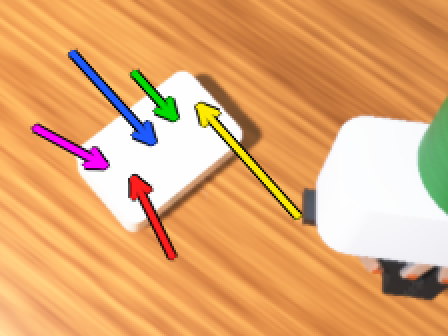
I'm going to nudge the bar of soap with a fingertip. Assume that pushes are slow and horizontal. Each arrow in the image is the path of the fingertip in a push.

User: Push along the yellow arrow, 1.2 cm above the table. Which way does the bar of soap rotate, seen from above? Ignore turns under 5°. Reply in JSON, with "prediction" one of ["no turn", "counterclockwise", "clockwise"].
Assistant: {"prediction": "counterclockwise"}
